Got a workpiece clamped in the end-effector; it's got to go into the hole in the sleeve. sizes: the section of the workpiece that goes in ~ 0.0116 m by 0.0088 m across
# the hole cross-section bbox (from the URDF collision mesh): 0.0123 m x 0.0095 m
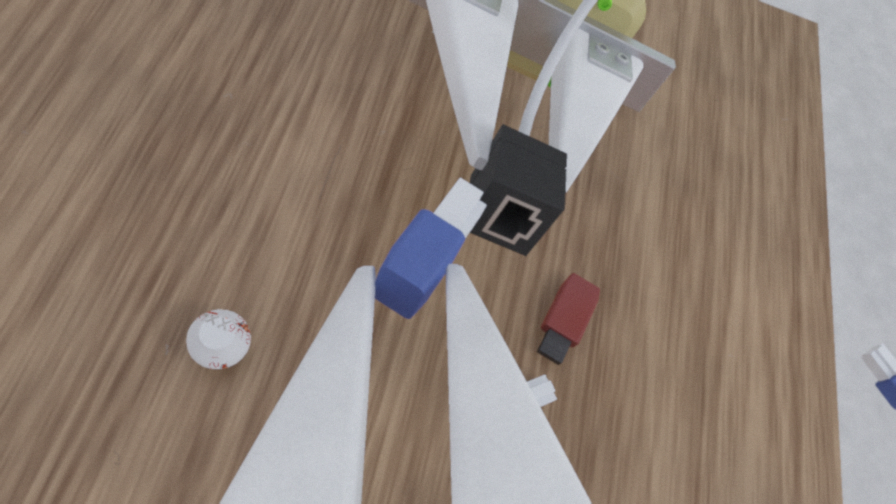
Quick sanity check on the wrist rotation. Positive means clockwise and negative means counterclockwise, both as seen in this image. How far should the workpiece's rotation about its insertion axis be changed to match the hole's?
4°
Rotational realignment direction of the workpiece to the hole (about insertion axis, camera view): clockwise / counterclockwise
clockwise
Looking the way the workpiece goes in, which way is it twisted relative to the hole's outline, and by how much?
Counterclockwise, 4°
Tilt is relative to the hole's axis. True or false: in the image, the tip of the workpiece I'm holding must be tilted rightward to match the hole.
False
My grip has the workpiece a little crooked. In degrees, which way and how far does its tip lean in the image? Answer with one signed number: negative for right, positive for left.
-19°
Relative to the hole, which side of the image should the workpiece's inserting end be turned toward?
Left
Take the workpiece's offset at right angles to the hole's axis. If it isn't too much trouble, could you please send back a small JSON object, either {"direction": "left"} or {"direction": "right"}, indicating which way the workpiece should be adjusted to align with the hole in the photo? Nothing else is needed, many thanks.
{"direction": "right"}
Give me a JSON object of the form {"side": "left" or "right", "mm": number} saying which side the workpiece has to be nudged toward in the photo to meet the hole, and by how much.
{"side": "right", "mm": 12.3}
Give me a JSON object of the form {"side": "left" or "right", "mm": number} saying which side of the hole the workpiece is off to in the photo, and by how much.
{"side": "left", "mm": 12.3}
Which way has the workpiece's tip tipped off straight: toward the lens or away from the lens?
Toward the lens, by 3°.
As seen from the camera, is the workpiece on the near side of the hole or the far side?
near
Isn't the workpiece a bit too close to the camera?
Yes
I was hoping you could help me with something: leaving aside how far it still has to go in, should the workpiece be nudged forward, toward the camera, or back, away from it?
back
